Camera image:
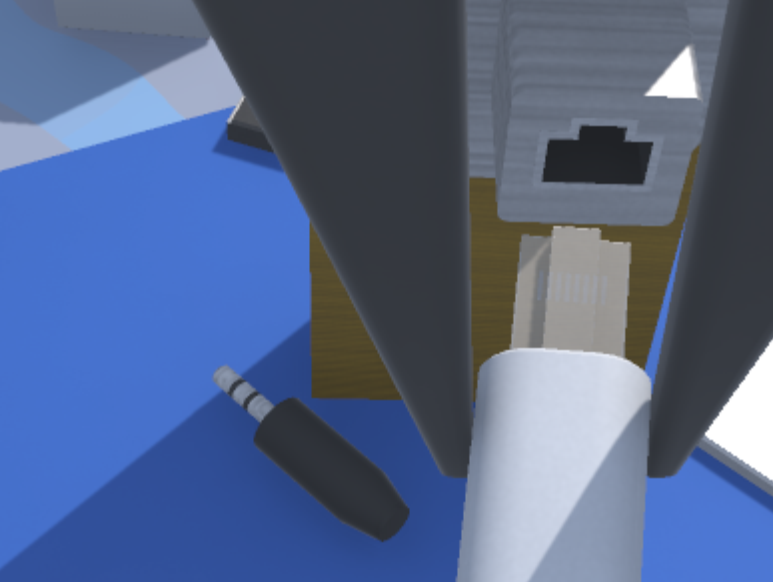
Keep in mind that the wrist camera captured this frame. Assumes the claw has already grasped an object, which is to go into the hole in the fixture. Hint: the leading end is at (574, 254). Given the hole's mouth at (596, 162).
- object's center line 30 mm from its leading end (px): (554, 511)
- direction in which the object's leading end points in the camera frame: [0.09, -0.90, 0.42]
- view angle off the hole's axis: 46 degrees
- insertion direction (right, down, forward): [-0.04, -0.82, 0.57]
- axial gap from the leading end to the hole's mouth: 14 mm
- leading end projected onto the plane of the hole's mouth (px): (566, 157)
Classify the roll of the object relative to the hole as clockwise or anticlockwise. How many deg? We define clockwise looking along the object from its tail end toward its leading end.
anticlockwise, 5 degrees
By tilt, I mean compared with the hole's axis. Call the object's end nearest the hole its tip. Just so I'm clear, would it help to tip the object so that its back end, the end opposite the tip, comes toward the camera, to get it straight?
Yes
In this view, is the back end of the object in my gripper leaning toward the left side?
Yes
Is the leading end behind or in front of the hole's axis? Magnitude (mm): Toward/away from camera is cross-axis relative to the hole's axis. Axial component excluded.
in front, 1 mm
